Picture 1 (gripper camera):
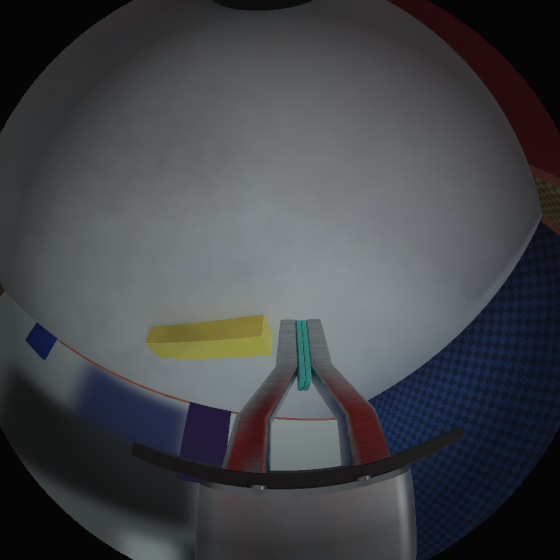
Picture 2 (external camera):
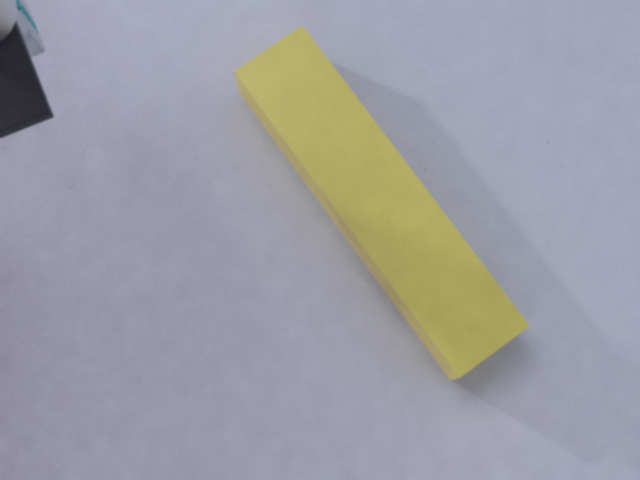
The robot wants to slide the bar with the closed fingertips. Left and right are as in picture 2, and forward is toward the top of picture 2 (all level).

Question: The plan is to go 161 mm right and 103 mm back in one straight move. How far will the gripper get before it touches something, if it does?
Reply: All the way
